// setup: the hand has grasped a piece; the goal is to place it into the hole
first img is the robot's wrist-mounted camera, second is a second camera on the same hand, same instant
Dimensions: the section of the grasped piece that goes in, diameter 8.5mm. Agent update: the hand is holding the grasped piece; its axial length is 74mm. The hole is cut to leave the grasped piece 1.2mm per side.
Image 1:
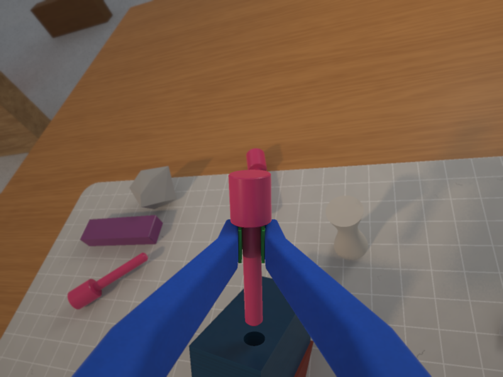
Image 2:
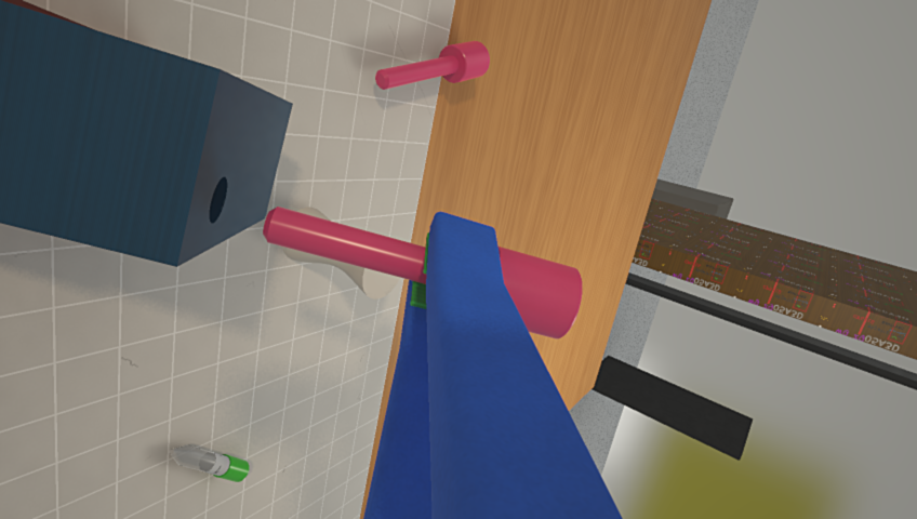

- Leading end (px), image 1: [254, 322]
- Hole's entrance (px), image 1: [254, 338]
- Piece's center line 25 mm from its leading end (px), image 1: [252, 275]
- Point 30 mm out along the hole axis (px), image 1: [252, 285]
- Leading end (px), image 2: [266, 222]
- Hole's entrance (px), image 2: [218, 200]
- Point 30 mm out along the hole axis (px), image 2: [348, 235]
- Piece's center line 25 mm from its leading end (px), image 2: [375, 252]
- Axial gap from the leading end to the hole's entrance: 0.0118 m
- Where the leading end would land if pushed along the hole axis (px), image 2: [212, 208]
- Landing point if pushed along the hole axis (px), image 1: [254, 343]

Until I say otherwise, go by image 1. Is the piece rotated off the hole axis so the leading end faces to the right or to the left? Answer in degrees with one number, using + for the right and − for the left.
0

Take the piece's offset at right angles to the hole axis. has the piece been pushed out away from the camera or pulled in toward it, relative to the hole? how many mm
pulled in toward the camera, 3.4 mm

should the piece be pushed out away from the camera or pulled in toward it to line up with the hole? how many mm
pushed out away from the camera, 3.4 mm
